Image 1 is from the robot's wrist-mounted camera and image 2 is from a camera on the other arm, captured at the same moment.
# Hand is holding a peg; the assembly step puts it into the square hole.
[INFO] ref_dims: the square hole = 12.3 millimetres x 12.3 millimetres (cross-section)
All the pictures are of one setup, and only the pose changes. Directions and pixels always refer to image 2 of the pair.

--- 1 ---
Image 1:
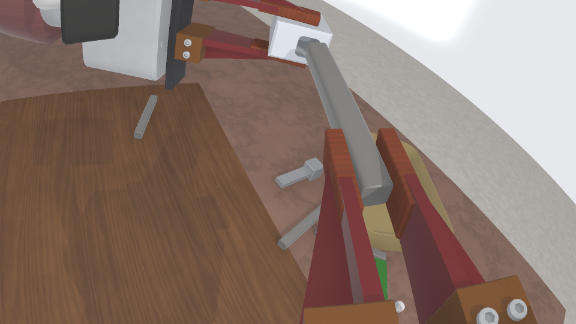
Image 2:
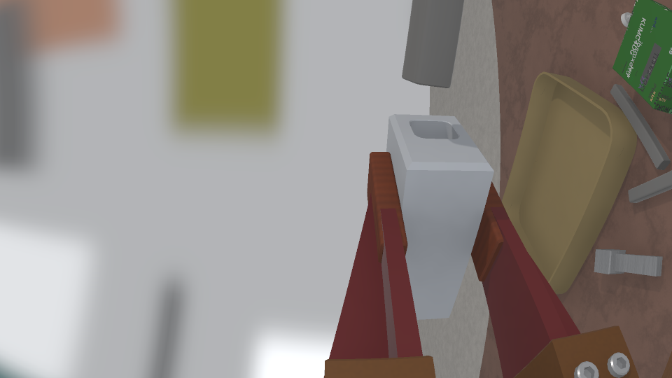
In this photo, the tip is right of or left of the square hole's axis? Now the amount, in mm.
Left, 3.7 mm
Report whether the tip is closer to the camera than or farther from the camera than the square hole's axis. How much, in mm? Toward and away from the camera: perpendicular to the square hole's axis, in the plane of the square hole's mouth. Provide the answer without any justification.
Farther, 1.6 mm
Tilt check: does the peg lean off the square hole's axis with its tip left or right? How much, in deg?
Left, 4°
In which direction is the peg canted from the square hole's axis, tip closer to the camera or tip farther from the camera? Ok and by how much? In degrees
Closer, 10°
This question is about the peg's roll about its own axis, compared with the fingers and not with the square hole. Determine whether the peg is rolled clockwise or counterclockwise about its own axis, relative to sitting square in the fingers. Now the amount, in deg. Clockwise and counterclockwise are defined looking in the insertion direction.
0°
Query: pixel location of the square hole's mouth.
[434, 128]
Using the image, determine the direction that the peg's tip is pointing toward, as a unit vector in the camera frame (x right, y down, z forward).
[-0.11, 0.90, 0.42]
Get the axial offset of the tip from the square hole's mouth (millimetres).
12.2 mm

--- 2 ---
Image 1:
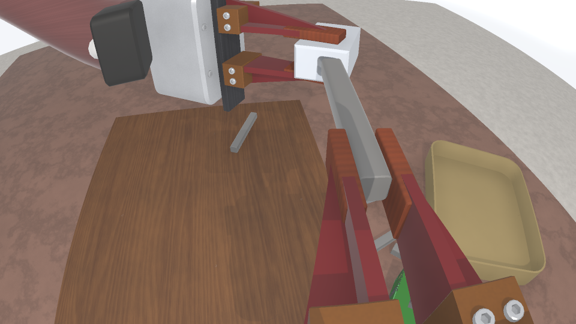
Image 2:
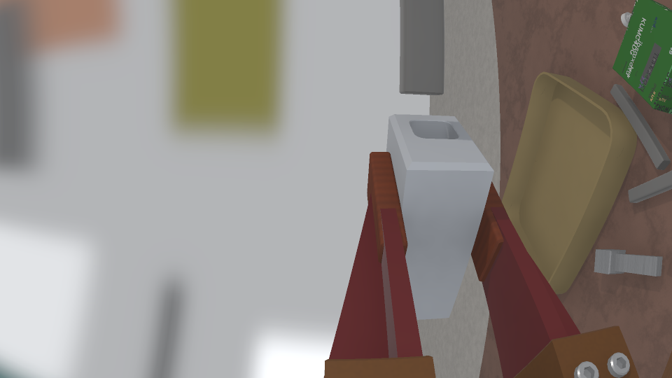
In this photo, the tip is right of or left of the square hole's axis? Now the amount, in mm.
Left, 4.6 mm
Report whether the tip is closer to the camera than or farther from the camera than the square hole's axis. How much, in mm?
Farther, 2.5 mm
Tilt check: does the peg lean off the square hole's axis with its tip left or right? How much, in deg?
Right, 5°
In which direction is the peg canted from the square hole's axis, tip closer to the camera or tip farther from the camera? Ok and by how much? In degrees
Closer, 20°
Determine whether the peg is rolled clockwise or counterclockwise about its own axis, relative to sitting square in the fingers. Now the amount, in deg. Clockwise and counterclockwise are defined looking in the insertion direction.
0°
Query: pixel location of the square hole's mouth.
[434, 128]
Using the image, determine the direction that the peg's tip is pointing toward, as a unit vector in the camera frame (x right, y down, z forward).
[-0.01, 0.97, 0.23]
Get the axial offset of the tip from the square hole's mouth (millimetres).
8.7 mm

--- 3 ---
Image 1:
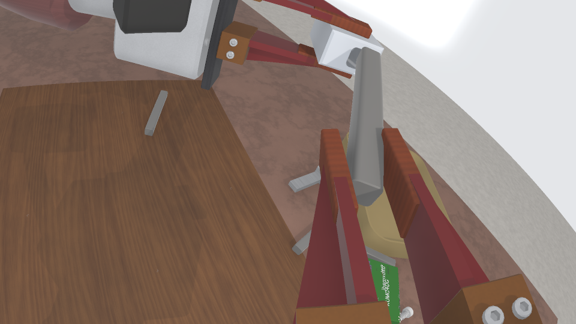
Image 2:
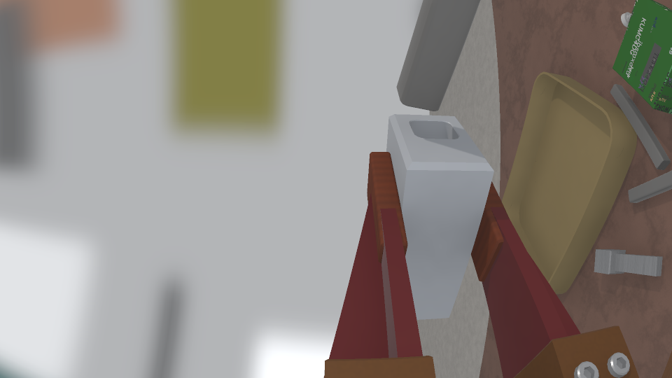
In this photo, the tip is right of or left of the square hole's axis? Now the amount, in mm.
Left, 5.5 mm
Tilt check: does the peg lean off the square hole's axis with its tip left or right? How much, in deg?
Left, 13°
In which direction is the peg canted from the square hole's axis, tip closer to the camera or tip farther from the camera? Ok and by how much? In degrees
Farther, 9°
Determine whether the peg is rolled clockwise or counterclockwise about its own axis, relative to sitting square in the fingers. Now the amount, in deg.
Clockwise, 17°
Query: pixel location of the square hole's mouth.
[434, 128]
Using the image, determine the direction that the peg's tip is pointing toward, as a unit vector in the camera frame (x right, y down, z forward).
[-0.18, 0.70, 0.70]
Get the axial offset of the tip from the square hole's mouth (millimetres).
8.1 mm

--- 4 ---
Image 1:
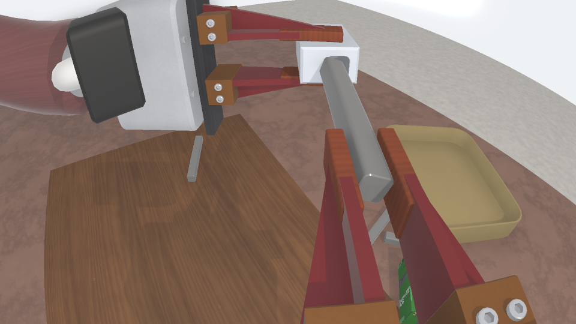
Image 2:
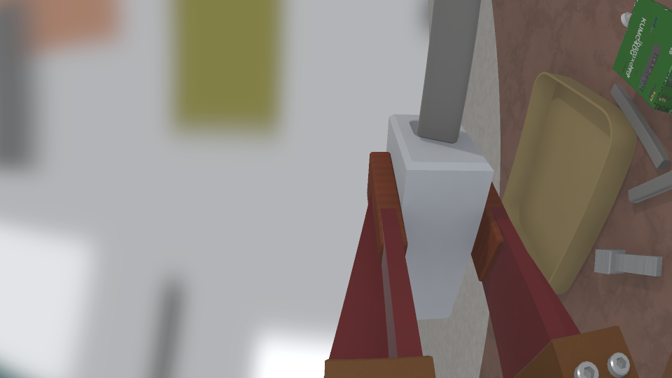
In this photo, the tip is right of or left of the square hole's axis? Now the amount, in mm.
Right, 1.3 mm
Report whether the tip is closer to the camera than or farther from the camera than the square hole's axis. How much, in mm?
Closer, 3.6 mm
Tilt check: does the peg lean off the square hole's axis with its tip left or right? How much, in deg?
Left, 2°
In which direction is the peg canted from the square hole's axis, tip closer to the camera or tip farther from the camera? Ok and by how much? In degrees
Closer, 1°
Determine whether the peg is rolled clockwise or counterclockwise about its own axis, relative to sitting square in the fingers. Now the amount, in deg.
Clockwise, 19°
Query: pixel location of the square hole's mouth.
[434, 128]
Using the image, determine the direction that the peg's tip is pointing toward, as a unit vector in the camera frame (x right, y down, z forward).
[-0.04, 0.84, 0.54]
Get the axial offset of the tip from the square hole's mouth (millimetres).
0.4 mm

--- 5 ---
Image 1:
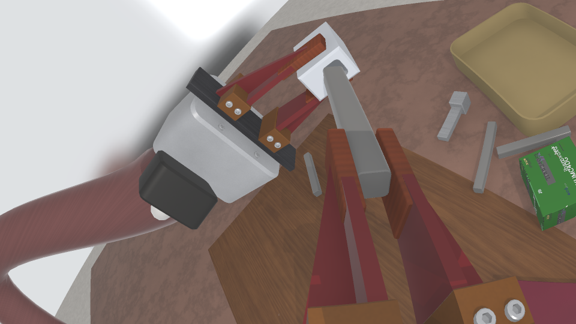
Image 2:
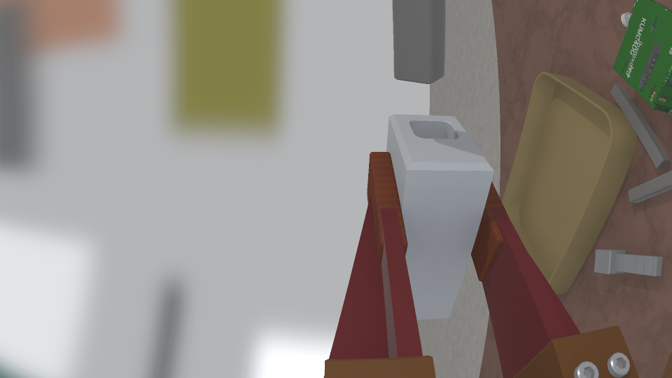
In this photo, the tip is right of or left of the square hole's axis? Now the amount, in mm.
Left, 5.3 mm
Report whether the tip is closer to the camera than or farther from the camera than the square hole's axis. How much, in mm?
Closer, 1.7 mm
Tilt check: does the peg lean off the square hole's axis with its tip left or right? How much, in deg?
Right, 4°
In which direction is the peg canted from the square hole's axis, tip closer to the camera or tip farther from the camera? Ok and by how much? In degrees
Closer, 1°
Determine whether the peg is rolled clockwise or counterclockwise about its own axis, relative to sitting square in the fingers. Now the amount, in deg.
Counterclockwise, 5°
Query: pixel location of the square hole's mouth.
[434, 128]
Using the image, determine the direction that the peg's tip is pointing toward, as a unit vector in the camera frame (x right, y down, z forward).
[0.06, 0.85, 0.52]
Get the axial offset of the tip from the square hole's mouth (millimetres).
14.4 mm
